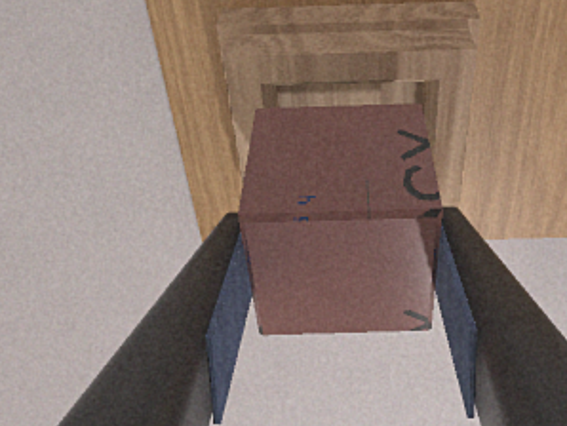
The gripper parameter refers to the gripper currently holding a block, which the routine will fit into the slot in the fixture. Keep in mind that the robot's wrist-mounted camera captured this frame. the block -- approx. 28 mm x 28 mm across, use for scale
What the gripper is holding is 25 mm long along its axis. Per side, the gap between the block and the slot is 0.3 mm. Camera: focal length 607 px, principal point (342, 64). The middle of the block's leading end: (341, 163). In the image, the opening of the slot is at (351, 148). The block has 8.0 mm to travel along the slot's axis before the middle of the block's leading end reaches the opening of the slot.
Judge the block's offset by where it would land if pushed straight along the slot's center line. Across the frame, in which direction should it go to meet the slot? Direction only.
right
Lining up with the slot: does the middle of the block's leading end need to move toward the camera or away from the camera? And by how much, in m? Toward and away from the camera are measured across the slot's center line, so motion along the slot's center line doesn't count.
0.0035 m away
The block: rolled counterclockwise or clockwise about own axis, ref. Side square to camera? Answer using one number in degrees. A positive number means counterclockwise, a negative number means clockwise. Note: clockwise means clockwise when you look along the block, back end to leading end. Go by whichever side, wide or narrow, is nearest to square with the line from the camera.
1
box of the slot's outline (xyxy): [272, 87, 428, 201]
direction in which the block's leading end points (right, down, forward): [-0.01, -0.56, 0.83]
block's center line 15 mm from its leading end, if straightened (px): (341, 227)
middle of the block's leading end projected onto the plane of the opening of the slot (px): (340, 135)
